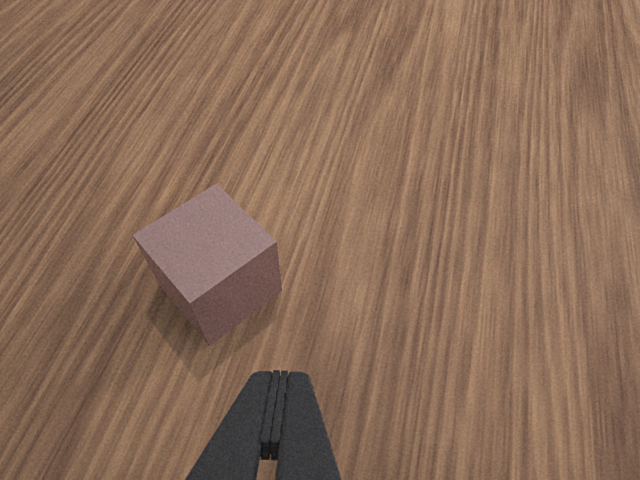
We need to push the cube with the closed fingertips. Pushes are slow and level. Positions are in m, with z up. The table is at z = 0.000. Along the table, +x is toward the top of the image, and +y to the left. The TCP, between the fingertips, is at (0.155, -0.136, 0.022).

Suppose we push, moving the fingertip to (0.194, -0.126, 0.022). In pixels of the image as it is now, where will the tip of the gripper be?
(253, 257)

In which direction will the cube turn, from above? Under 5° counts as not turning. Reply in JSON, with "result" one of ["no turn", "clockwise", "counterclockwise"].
{"result": "counterclockwise"}
